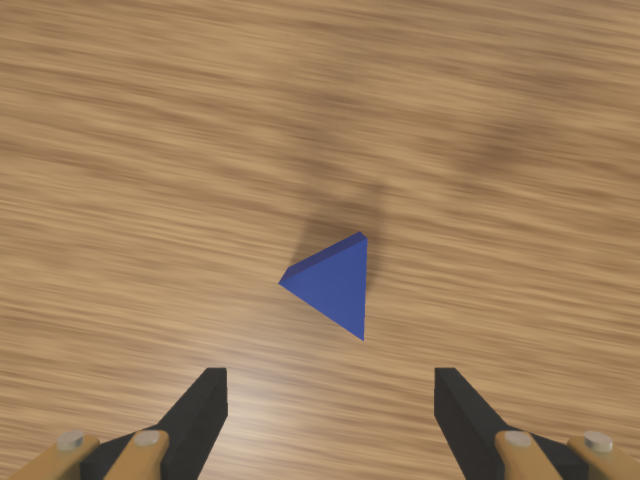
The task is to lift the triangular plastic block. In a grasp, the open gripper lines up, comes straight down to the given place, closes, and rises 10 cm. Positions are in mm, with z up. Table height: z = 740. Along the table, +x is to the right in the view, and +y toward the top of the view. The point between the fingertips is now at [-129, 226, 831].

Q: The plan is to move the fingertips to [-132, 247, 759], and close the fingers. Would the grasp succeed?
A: Yes.

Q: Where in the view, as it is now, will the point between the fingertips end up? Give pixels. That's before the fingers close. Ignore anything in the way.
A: [321, 279]
